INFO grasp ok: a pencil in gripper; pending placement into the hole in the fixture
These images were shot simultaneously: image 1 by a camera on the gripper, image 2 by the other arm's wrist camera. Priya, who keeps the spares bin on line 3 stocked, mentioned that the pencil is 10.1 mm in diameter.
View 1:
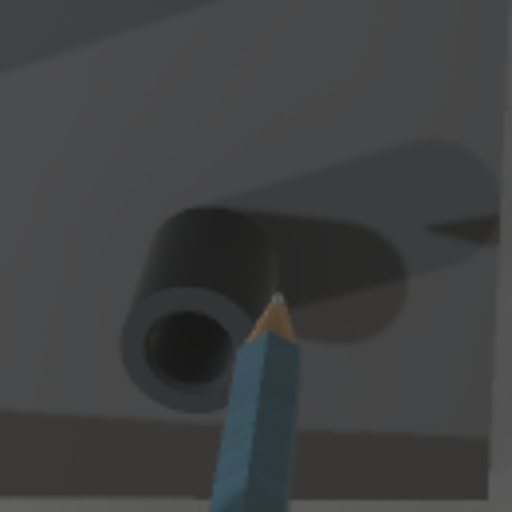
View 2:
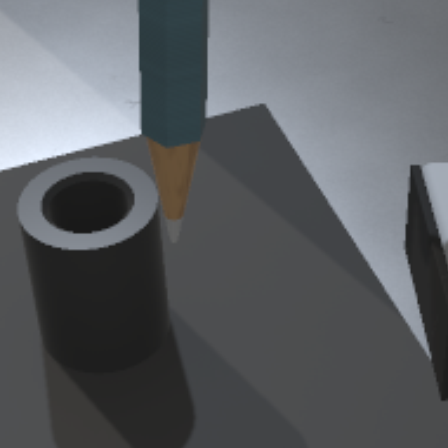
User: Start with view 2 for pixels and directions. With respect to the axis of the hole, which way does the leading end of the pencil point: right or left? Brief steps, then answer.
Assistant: Leading end at (174, 240)
30 mm back along its center line: (173, 86)
If it were straight, that would be at (159, 85)
The difference has a component of 13.7 px right
At about 7.02 px/mm, that's 13.7 / 7.02 = 2.0 mm
Its back end leans asin(2.0 / 30) = 4° that way, so its leading end points left
So: Left

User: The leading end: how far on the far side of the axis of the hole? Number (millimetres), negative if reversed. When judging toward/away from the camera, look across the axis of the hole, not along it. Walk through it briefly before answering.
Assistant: View 2: leading end at (174, 240), hole at (87, 201)
View 1: leading end at (279, 295), hole at (191, 352)
Let g be the gap along the axis, d the offset away from view 2's camera, and s the offset to the right in view 2
s ≈ 12.9 mm
In view 2 it looks -7.9 mm out along the axis: 0.76 g + 0.65 d - 0.02 s = -7.9
In view 1 it looks 10.8 mm across the axis (right is positive): -1.0 d - 0.08 s = 10.8
Solving: g = 0.1 mm, d = -11.8 mm
So: -11.8
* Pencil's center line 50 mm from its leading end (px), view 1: (256, 463)
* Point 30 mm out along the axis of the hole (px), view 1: (164, 458)
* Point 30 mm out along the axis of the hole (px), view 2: (66, 49)
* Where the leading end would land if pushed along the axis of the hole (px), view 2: (174, 241)
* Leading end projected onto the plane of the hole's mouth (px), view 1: (279, 294)

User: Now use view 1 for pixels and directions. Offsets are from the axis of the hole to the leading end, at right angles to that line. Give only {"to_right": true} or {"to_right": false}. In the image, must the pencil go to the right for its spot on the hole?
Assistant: {"to_right": false}

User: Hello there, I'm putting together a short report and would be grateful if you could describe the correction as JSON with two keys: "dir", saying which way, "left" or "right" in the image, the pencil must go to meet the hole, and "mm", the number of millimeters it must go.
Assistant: {"dir": "left", "mm": 11.4}

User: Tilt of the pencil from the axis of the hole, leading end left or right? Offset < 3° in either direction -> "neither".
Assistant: neither
